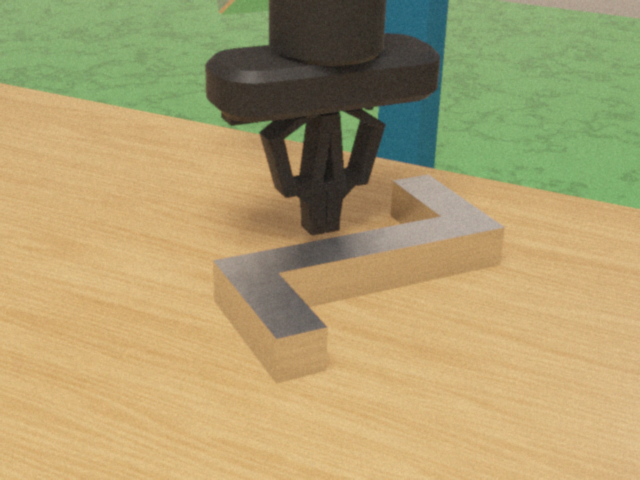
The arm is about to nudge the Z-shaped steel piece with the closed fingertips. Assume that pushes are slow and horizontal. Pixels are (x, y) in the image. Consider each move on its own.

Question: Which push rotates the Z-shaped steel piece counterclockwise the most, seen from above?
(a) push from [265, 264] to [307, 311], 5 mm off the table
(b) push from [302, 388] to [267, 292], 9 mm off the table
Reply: (a)

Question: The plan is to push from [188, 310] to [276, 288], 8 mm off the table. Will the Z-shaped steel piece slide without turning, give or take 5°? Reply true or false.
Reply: true

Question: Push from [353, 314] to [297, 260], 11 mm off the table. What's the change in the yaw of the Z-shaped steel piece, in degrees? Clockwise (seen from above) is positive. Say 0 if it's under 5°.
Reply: 19

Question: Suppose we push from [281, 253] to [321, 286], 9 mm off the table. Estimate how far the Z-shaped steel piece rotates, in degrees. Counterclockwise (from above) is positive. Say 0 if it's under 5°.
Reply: 17

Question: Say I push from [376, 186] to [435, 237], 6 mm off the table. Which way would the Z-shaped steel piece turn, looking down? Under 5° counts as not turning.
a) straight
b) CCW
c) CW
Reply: c

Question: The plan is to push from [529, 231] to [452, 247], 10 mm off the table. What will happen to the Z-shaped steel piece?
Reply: It slides along with almost no turn.

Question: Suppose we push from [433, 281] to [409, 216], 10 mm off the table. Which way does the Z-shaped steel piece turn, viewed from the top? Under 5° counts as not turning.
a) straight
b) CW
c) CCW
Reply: c

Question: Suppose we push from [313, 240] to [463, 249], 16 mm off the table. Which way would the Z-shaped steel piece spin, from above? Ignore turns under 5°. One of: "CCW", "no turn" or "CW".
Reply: CW

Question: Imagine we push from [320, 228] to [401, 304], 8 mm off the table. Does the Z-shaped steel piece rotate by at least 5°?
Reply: No

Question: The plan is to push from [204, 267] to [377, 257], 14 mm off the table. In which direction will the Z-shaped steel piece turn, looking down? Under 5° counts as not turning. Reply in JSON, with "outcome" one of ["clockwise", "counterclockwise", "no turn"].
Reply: {"outcome": "counterclockwise"}
